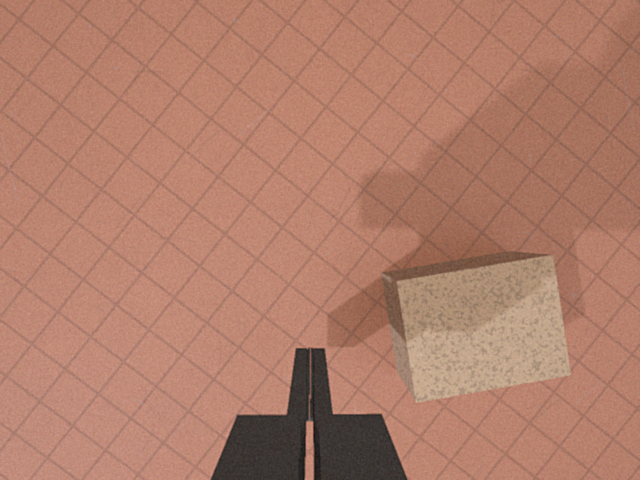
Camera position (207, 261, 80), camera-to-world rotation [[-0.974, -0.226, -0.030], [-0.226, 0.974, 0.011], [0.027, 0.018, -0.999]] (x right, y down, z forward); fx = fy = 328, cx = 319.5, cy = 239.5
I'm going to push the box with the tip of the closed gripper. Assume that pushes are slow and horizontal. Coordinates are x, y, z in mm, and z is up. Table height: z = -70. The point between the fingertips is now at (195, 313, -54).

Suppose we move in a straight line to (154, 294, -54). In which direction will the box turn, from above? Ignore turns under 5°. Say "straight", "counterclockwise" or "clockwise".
straight

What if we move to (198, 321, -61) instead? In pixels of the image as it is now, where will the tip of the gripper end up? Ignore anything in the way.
(299, 373)

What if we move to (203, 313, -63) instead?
(292, 353)

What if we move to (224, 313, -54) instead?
(241, 350)
